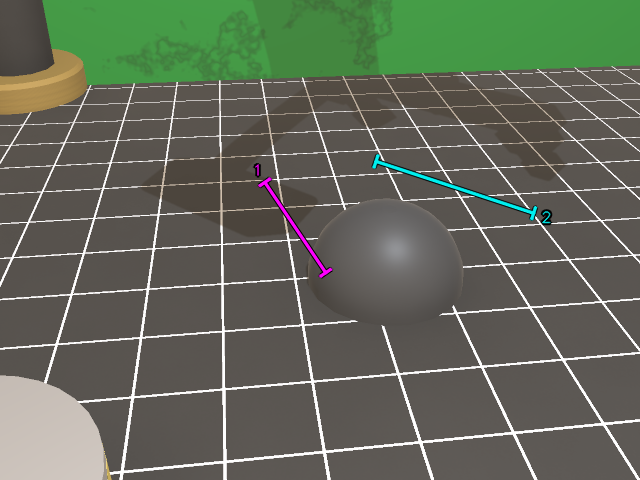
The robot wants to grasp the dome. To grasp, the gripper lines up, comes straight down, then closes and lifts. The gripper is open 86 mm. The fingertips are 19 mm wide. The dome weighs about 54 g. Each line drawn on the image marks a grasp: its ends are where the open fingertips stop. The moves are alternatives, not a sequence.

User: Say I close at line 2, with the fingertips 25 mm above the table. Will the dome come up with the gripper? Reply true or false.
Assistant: false

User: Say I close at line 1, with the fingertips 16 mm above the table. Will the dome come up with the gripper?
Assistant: No.
